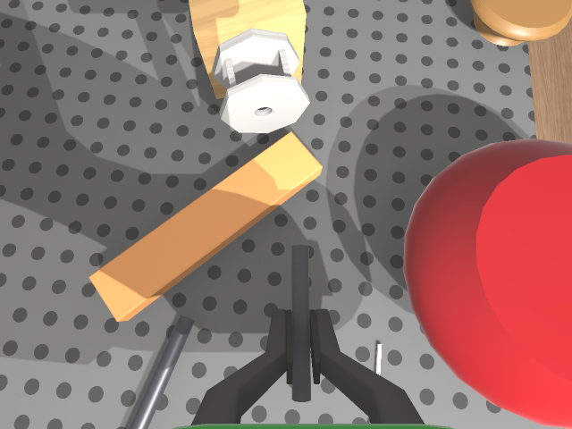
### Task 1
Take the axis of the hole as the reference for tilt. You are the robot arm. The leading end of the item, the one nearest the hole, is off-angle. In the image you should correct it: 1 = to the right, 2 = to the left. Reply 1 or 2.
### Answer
2
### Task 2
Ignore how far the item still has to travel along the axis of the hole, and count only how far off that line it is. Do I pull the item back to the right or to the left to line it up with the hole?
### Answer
left
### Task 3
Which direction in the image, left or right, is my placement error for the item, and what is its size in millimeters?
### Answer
Right, 4 mm
